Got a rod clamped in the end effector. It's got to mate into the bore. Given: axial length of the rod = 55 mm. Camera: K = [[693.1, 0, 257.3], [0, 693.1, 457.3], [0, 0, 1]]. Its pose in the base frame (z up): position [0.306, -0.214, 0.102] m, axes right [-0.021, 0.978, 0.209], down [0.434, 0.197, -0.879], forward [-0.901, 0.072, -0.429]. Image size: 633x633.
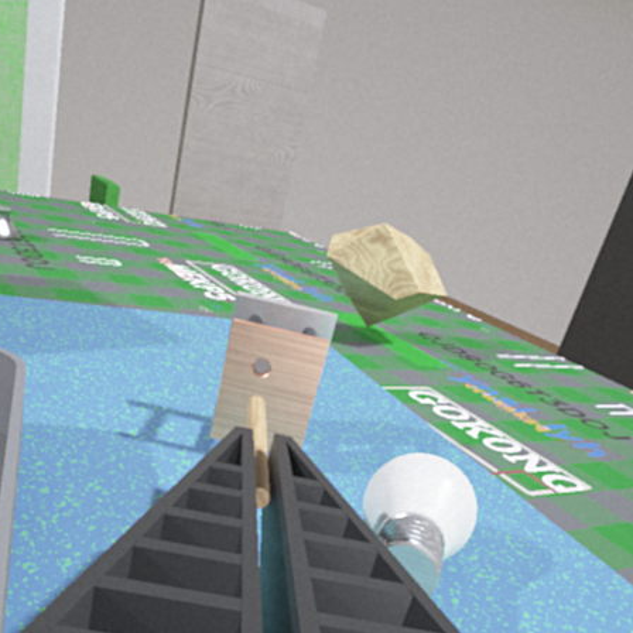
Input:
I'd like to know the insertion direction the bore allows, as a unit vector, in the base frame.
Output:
[-1.00, 0.06, 0.00]

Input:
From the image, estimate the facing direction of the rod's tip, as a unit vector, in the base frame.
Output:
[-1.00, -0.02, -0.02]

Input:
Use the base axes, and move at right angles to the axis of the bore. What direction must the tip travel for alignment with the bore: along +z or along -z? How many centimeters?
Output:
0.15 cm +z

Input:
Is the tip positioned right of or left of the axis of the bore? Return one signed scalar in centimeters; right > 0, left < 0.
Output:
0.13

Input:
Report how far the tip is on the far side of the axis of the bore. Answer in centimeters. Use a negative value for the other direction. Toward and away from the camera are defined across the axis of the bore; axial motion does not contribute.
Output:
0.14

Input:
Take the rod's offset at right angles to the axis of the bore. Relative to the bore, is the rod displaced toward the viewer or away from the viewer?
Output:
Away from the viewer

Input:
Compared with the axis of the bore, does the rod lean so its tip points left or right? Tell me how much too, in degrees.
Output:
5° left

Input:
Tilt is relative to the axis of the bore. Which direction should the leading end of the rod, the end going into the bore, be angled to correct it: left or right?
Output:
right
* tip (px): (256, 404)
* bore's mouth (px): (261, 367)
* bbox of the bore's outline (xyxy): [252, 359, 269, 376]
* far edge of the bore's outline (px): (259, 375)
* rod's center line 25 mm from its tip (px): (256, 440)
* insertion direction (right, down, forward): [0.08, -0.42, 0.90]
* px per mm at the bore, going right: 3.2
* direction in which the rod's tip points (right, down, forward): [-0.01, -0.42, 0.91]
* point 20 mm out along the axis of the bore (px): (255, 389)
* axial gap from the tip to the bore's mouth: 2.81 cm
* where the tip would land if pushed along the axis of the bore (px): (264, 373)
